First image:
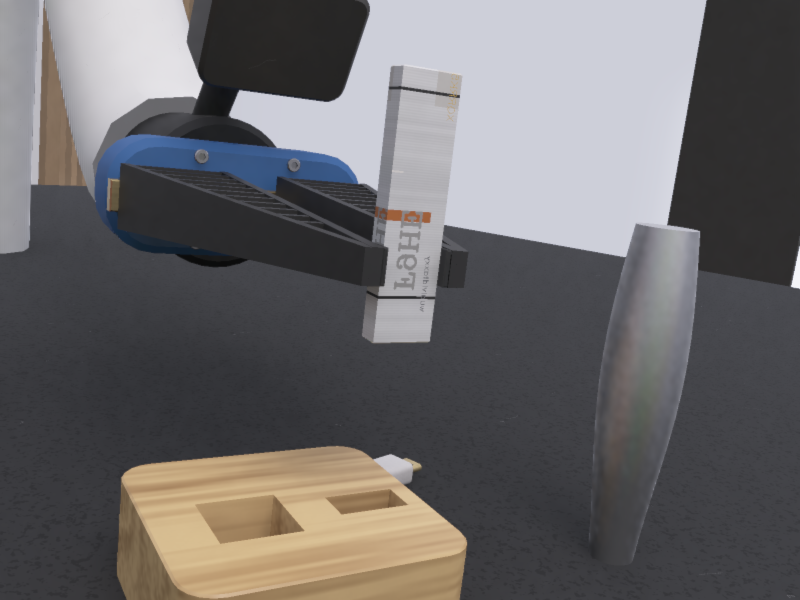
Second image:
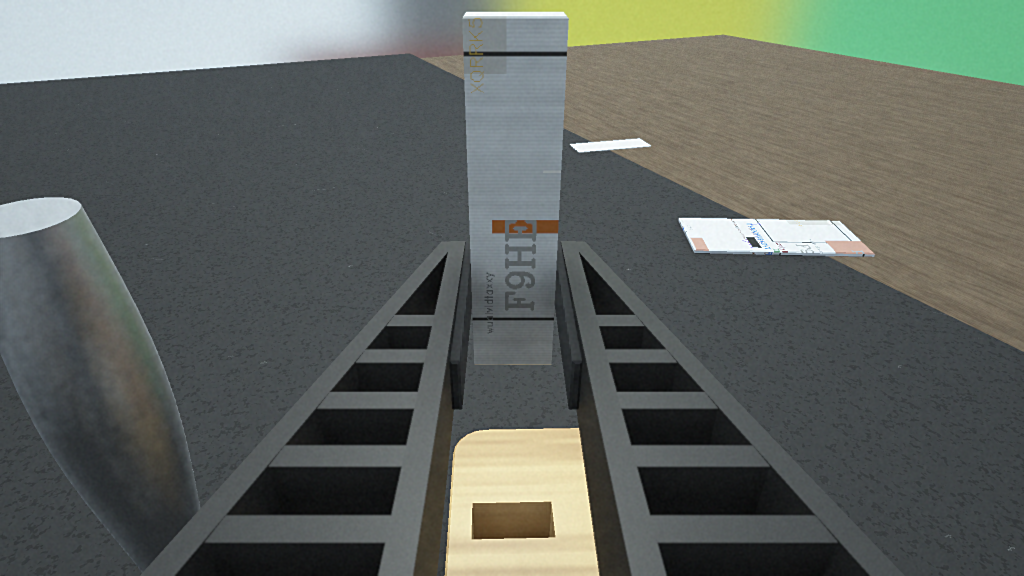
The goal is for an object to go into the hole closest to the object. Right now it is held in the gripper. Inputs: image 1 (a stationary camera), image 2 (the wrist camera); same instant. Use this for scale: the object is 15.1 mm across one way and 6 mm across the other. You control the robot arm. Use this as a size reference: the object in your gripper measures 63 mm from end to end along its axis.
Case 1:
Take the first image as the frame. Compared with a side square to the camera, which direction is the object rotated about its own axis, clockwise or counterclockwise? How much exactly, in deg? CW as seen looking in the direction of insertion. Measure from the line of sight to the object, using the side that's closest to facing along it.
29.5° counterclockwise
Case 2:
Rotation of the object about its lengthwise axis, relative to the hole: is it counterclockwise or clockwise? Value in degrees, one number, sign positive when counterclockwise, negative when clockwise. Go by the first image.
-1.5
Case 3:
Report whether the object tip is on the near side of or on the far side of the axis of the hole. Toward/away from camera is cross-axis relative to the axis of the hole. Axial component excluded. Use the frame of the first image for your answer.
Near side
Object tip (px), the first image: (395, 340)
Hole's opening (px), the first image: (366, 501)
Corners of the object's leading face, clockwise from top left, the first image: (361, 337), (417, 336), (429, 342), (373, 343)
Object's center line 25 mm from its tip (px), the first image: (407, 235)
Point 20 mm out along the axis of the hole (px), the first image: (375, 426)
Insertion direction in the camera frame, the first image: [-0.11, 0.98, 0.19]
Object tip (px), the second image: (512, 356)
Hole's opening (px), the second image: (512, 519)
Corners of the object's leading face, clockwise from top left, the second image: (475, 347), (549, 347), (551, 365), (474, 365)
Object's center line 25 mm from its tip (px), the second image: (513, 244)
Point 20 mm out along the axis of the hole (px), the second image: (513, 458)
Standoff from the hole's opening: 4.35 cm
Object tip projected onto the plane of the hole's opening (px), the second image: (511, 502)
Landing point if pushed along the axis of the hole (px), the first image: (376, 509)
